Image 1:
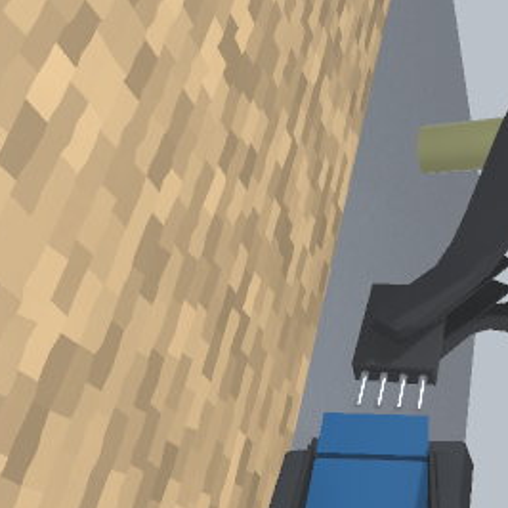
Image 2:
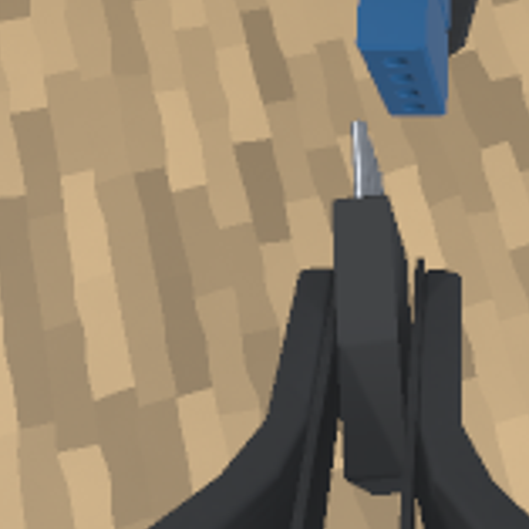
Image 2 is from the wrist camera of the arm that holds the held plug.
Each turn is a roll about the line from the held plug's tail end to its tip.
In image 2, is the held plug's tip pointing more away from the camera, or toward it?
Away
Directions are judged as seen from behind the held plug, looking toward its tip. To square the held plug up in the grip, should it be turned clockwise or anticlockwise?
Clockwise
